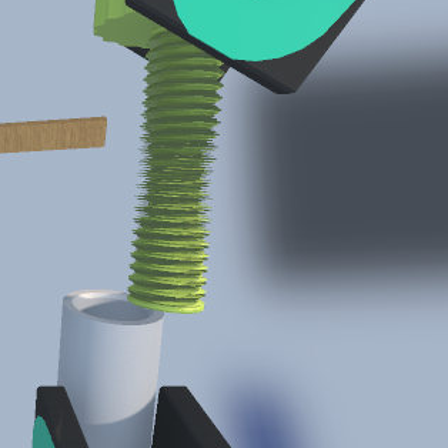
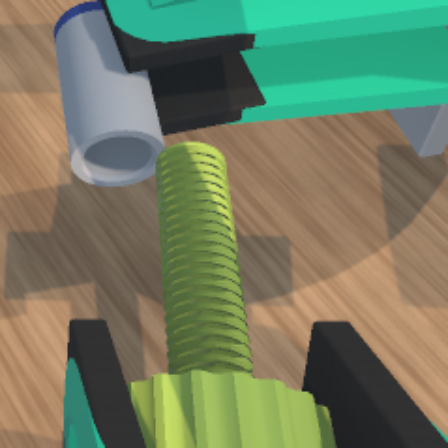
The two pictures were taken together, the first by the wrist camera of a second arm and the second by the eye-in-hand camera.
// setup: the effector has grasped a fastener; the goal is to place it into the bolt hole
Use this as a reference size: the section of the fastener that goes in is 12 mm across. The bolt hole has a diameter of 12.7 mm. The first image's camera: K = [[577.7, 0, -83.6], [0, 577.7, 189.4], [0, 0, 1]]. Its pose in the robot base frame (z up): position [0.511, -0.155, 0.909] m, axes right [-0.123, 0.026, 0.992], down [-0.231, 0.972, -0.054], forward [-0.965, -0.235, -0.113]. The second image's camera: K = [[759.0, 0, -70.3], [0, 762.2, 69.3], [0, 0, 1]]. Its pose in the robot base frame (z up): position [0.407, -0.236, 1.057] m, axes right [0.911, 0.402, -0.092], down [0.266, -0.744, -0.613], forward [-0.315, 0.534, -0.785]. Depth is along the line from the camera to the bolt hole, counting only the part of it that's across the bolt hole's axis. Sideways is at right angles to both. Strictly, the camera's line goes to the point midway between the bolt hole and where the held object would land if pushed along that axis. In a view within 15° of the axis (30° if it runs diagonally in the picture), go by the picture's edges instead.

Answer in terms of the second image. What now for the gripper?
Swing the fastener's tail end 7° to the right and 4° away from the viewer, pivoting on its leading end. Shift the fastener 12.3 mm to the left and 2.5 mm away from the viewer. Then push it straight in.
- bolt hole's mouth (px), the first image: x=112, y=305
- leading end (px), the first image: x=164, y=304
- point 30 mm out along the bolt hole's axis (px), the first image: x=125, y=143
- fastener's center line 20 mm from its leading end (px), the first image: x=174, y=182
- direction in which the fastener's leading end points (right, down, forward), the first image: [-0.06, 1.00, 0.04]
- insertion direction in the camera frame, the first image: [-0.02, 0.98, 0.17]
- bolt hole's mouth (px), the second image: x=118, y=159
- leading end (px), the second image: x=189, y=161
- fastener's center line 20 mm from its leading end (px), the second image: x=199, y=261
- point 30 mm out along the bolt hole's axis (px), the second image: x=146, y=311
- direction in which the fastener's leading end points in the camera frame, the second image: [0.16, -0.71, 0.69]
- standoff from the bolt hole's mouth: 4.9 mm
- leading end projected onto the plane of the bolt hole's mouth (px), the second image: x=183, y=139
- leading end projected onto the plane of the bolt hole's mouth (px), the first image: x=161, y=333
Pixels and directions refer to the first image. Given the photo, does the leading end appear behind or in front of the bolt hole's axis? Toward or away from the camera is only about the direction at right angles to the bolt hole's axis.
in front
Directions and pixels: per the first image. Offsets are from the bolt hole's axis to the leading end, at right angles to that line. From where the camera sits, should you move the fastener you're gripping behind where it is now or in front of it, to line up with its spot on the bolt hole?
Behind
